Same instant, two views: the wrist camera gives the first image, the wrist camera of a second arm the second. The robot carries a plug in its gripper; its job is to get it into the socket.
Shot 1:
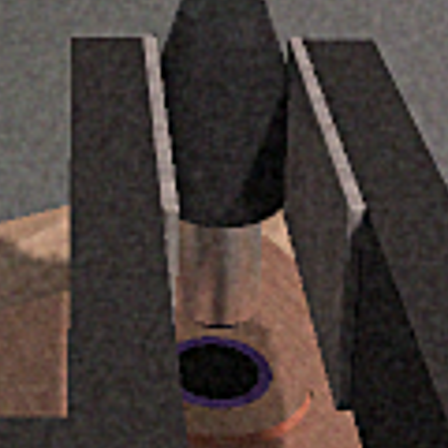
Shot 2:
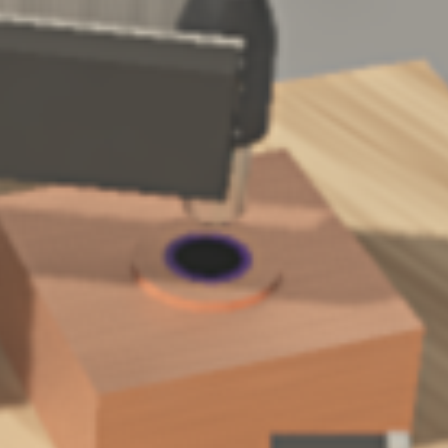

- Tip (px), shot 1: x=217, y=311
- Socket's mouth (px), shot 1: x=215, y=371
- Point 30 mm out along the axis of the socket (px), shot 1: x=225, y=119
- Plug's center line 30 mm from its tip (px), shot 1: x=222, y=51
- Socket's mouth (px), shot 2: x=207, y=257
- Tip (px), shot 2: x=212, y=213
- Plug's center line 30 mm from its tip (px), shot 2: x=228, y=15
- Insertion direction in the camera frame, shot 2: [-0.08, 0.84, 0.53]
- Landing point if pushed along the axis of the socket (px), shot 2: x=209, y=257
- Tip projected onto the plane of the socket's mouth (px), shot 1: x=215, y=370

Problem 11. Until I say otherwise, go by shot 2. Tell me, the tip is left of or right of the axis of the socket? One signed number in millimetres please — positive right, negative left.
0.2

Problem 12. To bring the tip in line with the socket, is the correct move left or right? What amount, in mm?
Left, 0.2 mm

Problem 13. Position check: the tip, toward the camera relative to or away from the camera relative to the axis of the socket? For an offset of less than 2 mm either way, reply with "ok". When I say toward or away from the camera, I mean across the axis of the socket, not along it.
ok

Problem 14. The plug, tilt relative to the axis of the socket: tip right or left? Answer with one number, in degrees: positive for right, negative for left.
-0.5
